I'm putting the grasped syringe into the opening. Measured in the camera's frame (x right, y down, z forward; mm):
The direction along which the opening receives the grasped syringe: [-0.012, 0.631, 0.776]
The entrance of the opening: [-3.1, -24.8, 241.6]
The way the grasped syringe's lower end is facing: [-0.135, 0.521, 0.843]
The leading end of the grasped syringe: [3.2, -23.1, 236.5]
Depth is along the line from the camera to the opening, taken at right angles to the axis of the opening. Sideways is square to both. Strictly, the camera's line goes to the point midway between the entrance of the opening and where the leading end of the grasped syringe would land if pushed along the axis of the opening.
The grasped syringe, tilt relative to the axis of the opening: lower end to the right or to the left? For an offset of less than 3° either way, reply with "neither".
Left

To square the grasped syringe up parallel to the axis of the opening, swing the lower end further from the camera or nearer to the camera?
Nearer

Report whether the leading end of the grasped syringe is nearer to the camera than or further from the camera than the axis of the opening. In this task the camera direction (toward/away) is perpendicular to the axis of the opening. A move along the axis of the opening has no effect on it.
Nearer

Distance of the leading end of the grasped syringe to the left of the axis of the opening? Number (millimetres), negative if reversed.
-6.4
